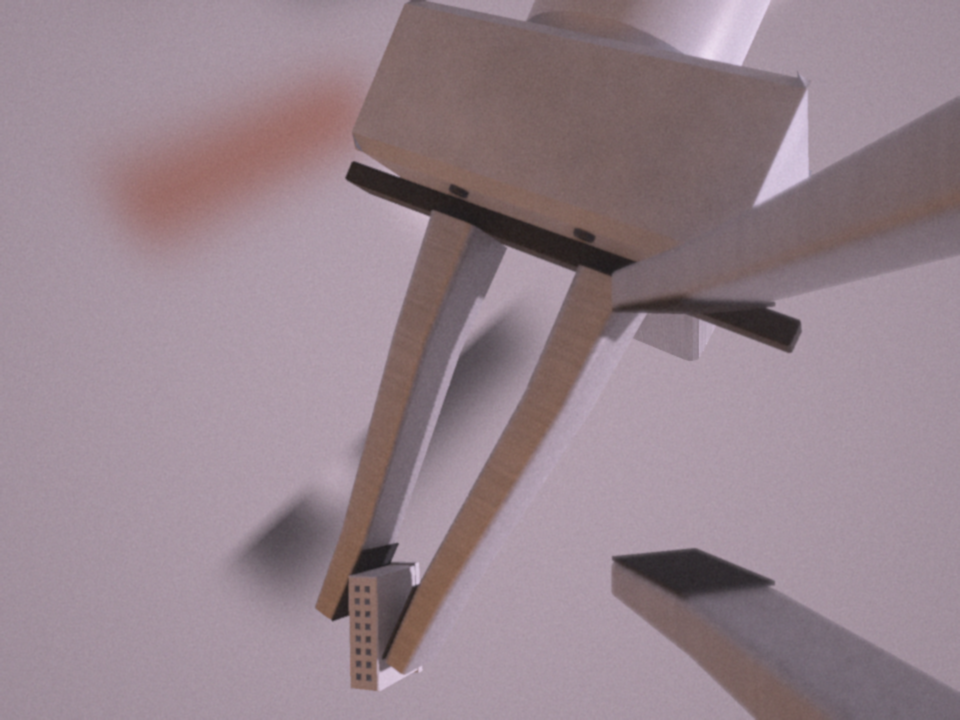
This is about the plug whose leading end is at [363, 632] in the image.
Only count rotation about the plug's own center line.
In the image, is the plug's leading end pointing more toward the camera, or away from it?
toward
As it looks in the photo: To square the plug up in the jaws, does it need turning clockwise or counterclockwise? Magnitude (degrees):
clockwise, 29°
